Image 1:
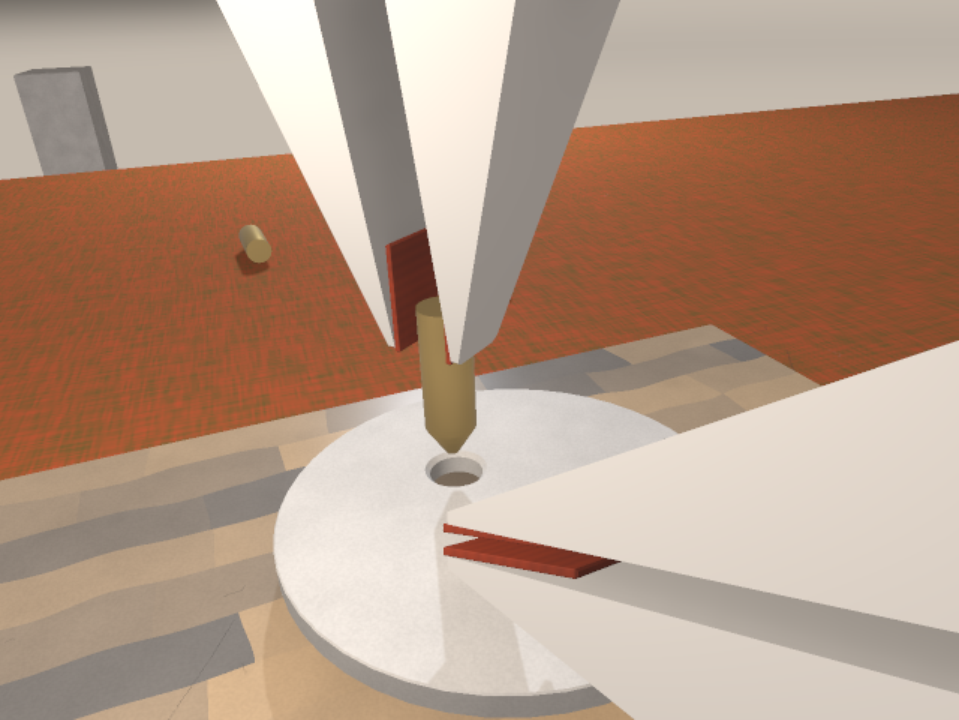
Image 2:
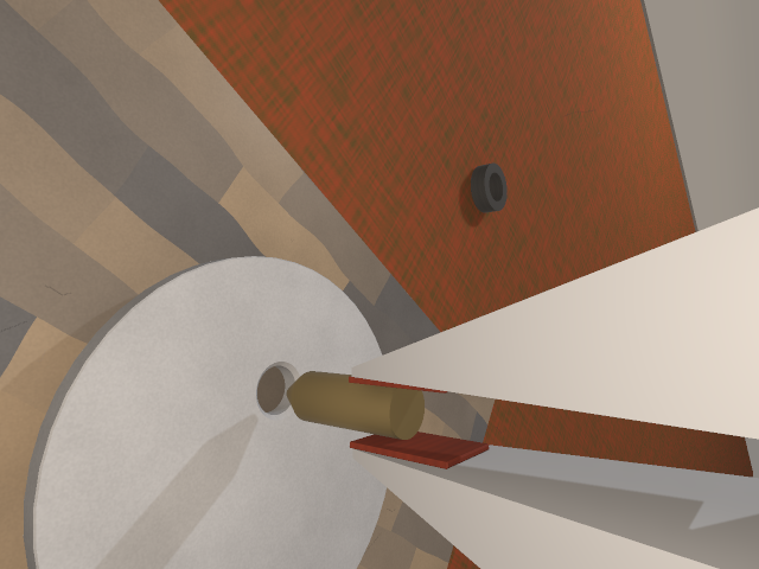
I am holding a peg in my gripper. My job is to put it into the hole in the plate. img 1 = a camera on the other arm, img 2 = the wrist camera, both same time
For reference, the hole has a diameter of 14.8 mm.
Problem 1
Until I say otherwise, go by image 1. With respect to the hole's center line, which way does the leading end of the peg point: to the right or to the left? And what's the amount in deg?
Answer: 0°
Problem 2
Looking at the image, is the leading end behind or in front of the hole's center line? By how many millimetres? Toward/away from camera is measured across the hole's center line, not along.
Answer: in front, 1.0 mm
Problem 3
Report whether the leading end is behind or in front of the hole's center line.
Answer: in front
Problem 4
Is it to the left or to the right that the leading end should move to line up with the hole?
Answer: right
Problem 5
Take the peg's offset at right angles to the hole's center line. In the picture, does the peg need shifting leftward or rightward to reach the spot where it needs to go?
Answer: It needs shifting rightward.
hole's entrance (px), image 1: (456, 468)
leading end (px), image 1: (452, 450)
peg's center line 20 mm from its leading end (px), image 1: (448, 386)
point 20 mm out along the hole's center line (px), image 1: (452, 406)
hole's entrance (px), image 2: (279, 390)
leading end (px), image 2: (291, 393)
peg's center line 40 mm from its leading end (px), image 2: (399, 408)
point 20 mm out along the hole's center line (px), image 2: (326, 397)
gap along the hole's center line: 6.6 mm
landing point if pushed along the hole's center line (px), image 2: (276, 391)
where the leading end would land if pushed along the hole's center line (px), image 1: (453, 470)
